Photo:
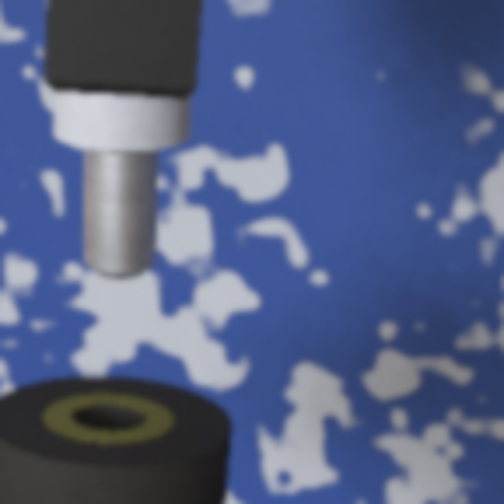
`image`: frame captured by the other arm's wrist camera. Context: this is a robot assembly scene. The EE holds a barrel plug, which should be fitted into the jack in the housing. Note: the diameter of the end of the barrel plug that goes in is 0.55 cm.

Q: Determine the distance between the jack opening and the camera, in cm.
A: 11.1 cm

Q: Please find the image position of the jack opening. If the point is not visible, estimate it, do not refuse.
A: [109, 417]

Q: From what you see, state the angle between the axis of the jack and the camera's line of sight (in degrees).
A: 68 deg

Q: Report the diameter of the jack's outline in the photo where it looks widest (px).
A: 76 px

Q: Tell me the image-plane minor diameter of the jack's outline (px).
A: 28 px

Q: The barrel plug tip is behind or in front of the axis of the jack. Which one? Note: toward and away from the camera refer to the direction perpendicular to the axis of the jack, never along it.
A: Behind

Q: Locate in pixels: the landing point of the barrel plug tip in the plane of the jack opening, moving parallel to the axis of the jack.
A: [114, 409]

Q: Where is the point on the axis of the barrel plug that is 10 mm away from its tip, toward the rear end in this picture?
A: [122, 146]

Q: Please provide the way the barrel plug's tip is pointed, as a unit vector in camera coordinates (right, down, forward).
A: [-0.02, 0.83, 0.56]

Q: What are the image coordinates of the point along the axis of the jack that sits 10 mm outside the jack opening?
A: [114, 295]

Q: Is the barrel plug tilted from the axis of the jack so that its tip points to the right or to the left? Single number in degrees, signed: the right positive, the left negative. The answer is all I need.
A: 2

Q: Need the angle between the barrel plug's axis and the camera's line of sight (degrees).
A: 69 deg

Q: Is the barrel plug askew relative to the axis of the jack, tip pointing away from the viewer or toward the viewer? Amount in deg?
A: Away, 5 deg

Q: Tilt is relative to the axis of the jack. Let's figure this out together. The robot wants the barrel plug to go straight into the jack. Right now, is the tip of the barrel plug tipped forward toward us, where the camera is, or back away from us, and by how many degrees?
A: Back away from us, 5 degrees.

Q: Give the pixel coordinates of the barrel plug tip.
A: [120, 270]
